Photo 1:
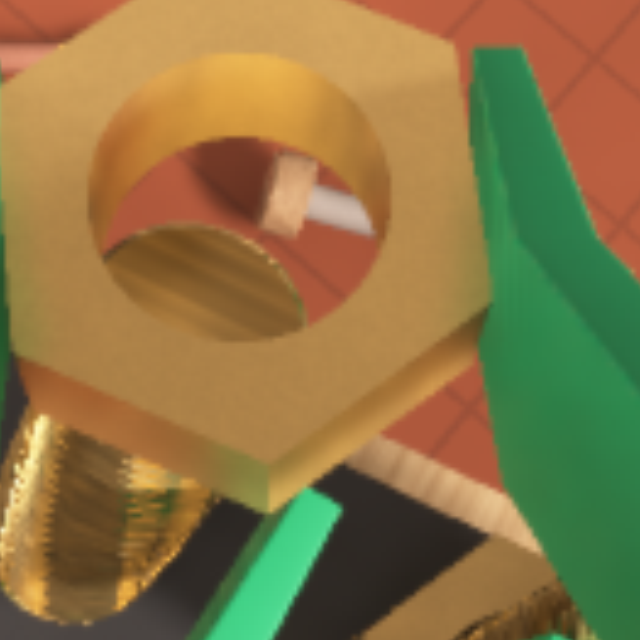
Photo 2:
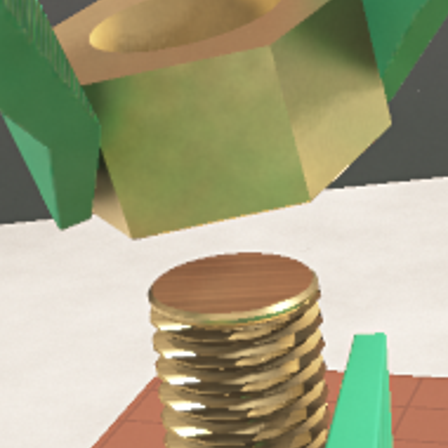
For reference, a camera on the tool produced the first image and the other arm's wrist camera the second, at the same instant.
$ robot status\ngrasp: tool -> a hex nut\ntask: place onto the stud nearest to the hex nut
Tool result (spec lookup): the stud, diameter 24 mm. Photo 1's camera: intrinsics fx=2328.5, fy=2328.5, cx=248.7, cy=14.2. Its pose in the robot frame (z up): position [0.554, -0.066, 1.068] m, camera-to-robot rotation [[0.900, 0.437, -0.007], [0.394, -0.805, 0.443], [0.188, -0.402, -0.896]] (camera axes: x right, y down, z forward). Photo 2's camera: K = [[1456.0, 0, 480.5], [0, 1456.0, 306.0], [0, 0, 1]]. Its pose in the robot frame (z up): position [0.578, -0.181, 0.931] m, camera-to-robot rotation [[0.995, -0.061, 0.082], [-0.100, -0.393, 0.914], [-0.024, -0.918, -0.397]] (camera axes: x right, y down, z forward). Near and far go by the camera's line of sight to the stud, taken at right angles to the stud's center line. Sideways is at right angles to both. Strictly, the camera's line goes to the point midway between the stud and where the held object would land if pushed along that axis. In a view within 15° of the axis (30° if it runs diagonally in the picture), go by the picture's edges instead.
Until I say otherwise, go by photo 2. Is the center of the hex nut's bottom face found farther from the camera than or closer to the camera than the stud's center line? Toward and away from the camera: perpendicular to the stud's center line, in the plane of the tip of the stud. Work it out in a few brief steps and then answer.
Photo 2: lower end at (228, 160), stud at (233, 281)
Photo 1: lower end at (240, 267), stud at (192, 334)
Let g be the gap along the axis, d the offset away from photo 2's camera, and s the offset to the right in photo 2
s ≈ 1.0 mm
In photo 2 it looks 16.0 mm out along the axis: 0.93 g + 0.37 d = 16.0
In photo 1 it looks 7.3 mm out along the axis: 0.32 g + 0.93 d + 0.17 s = 7.3
Solving: g = 16.4 mm, d = 2.0 mm
Answer: Farther

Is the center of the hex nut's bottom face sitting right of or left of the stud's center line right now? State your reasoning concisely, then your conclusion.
Lower end at (228, 160), stud at (233, 281)
Gap along the axis ≈ 16.4 mm
Pushed straight on, it lands at (239, 275)
Its miss has a component of 7.2 px right
Scale that way ≈ 7.41 px/mm
Offset = 7.2 / 7.41 = 1.0 mm
Answer: Right

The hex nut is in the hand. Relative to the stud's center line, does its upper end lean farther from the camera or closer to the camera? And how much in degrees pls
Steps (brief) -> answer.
If it were straight, the hex nut would be seen about 73° from end-on
It's seen about 69° from end-on
Its upper end leans 73 - 69 = 4° closer to the camera, so its lower end points farther from the camera
Answer: Closer, 4 deg

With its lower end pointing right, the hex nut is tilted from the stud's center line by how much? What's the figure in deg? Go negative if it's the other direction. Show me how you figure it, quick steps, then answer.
Lower end at (228, 160)
20 mm back along its center line: (187, 17)
If it were straight, that would be at (214, 10)
The difference has a component of 27.8 px left
At about 8.0 px/mm, that's 27.8 / 8.0 = 3.5 mm
Its upper end leans asin(3.5 / 20) = 10° that way, so its lower end points right
Answer: 10

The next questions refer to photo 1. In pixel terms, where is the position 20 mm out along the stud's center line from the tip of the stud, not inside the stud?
(230, 271)

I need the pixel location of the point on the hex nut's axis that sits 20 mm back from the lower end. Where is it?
(239, 195)

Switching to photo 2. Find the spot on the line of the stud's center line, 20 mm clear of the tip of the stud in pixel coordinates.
(219, 140)

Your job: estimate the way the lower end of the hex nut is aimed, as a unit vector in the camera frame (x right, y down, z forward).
[0.18, 0.85, 0.49]

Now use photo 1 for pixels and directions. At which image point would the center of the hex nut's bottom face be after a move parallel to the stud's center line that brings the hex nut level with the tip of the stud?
(208, 319)
